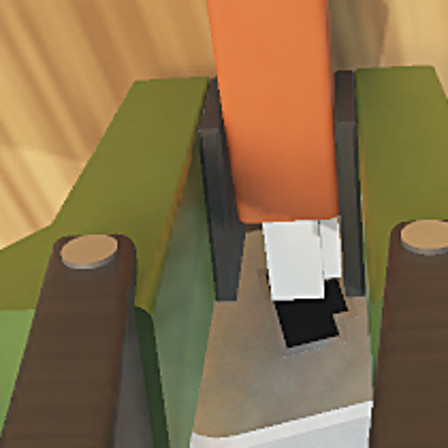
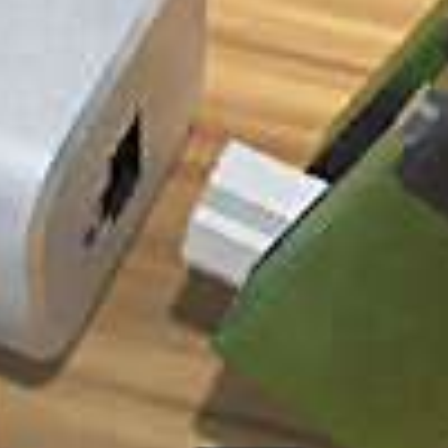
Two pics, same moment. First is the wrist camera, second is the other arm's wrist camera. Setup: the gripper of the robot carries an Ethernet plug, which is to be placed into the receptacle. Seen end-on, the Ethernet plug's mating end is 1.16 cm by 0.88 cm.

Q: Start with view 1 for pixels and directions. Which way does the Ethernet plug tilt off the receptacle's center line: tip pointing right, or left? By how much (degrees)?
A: 1° right
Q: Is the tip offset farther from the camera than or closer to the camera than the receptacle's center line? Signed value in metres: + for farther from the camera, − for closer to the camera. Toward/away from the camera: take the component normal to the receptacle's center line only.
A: 0.0001
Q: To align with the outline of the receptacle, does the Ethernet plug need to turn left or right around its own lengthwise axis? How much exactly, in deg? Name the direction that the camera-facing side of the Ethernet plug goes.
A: 14° right
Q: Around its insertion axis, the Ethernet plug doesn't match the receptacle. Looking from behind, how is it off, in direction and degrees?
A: Clockwise by 14°
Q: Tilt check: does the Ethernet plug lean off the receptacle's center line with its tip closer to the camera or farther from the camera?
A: closer
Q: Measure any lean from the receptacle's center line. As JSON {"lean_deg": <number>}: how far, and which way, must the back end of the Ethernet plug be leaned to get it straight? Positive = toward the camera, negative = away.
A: {"lean_deg": 8}
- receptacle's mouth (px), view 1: (301, 304)
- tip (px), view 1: (298, 266)
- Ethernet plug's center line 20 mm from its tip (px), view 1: (286, 149)
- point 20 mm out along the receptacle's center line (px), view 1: (295, 212)
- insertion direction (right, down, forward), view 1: [0.06, 0.72, 0.69]
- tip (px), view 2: (204, 200)
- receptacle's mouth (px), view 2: (125, 169)
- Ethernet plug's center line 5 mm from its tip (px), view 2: (251, 222)
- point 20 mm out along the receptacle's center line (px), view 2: (313, 240)
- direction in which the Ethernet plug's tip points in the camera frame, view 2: [-0.89, -0.41, 0.19]
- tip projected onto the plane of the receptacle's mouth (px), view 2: (125, 170)
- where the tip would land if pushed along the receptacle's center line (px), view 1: (301, 303)
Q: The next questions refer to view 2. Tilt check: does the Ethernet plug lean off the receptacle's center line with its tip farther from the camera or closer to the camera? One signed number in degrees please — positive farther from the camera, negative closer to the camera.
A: -6
